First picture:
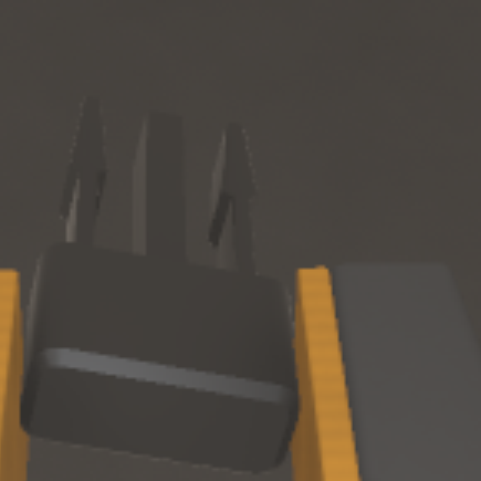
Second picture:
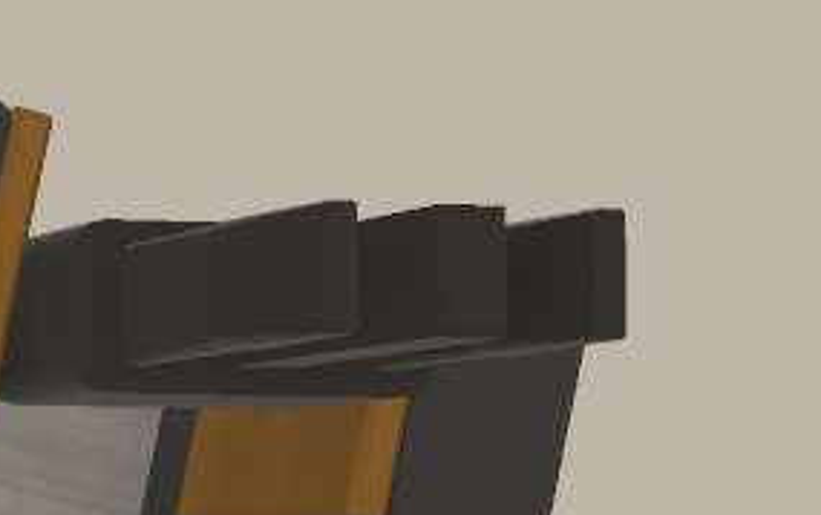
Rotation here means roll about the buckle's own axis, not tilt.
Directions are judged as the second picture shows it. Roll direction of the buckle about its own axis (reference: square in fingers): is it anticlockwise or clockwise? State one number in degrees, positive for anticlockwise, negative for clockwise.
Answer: 13
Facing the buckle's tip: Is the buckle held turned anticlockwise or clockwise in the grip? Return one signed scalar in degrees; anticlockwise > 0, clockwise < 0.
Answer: 13
